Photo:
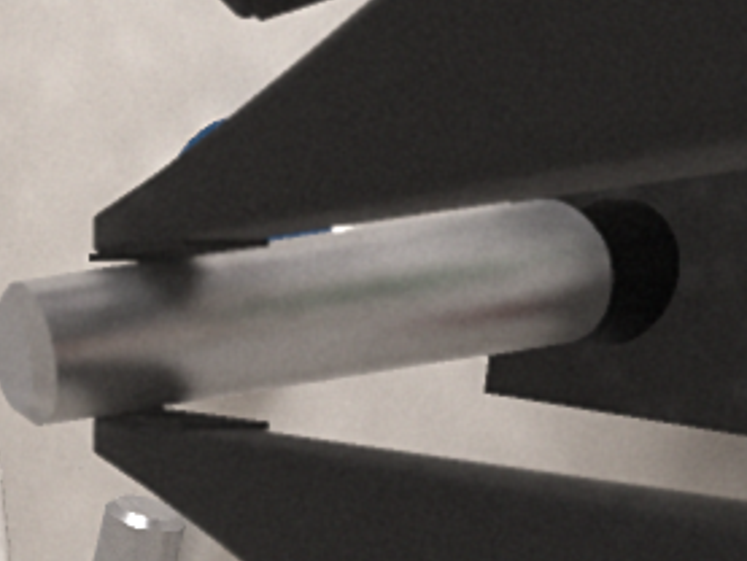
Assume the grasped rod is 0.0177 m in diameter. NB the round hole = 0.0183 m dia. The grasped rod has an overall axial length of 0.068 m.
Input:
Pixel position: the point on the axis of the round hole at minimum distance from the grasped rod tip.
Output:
(565, 269)

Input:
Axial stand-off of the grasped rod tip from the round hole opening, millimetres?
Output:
6 mm

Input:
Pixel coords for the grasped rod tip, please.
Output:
(565, 268)

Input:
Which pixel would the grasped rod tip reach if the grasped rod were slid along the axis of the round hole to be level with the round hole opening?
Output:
(606, 272)

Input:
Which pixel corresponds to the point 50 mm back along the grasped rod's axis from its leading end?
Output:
(160, 332)

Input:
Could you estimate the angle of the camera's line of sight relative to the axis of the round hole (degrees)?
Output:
45°

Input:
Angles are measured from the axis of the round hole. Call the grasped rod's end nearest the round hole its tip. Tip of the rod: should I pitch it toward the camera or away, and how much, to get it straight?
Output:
Away, 3°

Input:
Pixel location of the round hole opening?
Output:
(606, 272)

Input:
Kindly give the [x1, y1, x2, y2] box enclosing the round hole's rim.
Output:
[541, 197, 680, 347]

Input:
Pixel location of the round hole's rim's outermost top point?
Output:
(620, 197)

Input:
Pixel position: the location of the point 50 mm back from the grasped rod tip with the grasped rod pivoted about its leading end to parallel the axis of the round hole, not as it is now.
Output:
(175, 236)

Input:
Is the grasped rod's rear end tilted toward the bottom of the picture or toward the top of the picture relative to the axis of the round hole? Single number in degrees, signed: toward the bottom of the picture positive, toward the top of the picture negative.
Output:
13

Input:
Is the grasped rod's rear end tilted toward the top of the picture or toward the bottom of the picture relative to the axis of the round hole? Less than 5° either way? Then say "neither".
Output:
down

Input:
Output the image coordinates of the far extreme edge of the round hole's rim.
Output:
(542, 267)

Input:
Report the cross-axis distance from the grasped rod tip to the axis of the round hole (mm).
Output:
0 mm
